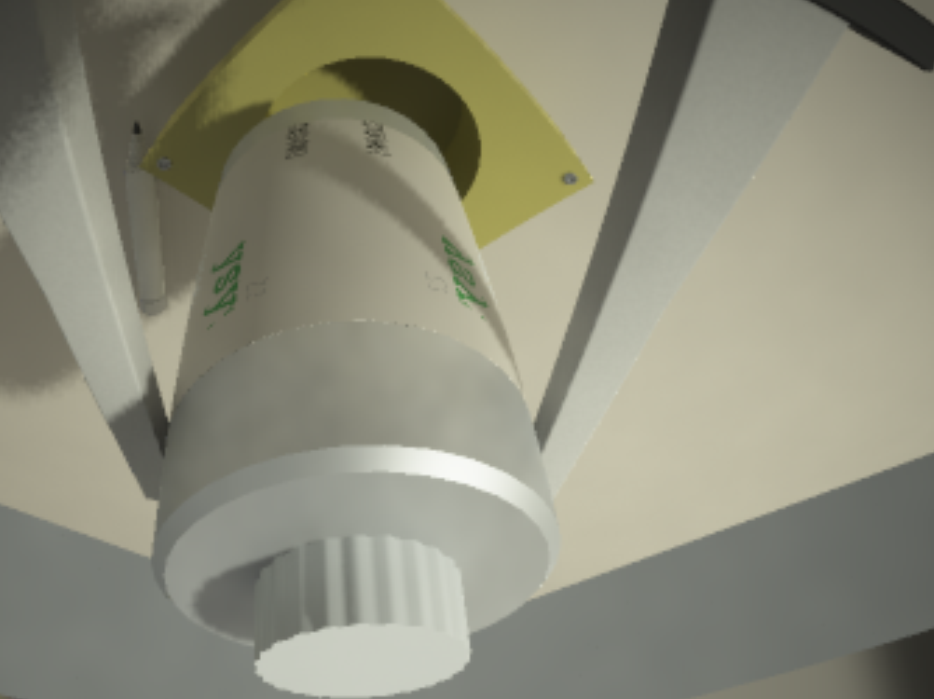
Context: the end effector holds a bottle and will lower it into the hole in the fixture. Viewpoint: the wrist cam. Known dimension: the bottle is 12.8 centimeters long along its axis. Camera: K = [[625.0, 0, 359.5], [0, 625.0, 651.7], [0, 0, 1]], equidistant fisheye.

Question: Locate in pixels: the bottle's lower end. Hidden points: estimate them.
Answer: (334, 196)
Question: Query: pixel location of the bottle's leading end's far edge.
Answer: (336, 277)
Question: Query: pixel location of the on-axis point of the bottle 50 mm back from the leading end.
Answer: (341, 304)
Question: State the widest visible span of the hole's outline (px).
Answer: 223 px
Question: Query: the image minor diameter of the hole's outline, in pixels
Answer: 182 px
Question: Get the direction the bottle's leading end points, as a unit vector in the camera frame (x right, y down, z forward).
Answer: [-0.05, -0.93, 0.35]
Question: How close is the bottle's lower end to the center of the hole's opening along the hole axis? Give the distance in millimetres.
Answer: 18 mm
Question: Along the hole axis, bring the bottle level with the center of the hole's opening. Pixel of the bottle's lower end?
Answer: (336, 169)
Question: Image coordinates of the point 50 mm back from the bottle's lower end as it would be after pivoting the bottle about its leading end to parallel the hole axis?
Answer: (329, 304)
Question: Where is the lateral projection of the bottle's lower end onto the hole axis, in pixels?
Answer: (370, 181)
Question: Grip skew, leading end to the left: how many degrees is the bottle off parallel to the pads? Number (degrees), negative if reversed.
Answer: +2.7
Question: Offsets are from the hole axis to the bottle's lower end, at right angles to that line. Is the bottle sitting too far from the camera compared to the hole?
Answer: Yes
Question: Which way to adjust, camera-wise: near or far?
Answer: Near.
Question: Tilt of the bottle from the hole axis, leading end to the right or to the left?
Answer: Left
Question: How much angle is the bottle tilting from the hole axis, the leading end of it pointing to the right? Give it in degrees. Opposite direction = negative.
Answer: -2.7
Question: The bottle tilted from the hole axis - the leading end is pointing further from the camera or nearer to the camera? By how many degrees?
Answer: Nearer, 0.2°
